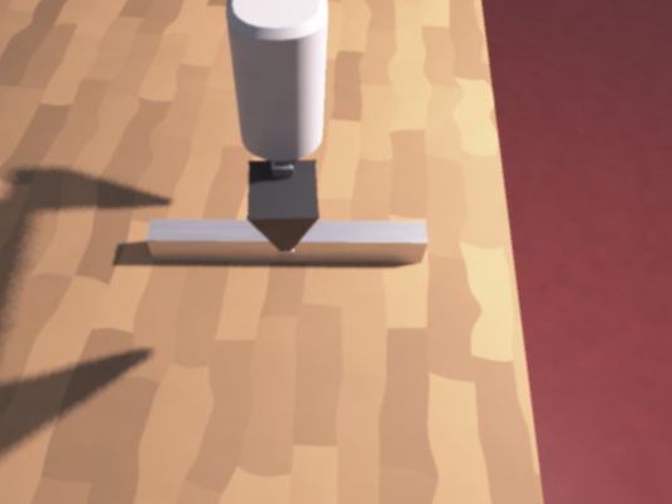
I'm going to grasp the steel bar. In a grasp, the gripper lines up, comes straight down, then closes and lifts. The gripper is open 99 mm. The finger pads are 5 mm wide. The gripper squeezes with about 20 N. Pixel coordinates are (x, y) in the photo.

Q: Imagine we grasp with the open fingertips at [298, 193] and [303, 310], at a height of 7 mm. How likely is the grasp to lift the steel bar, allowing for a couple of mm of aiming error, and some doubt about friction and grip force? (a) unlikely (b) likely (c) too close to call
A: b
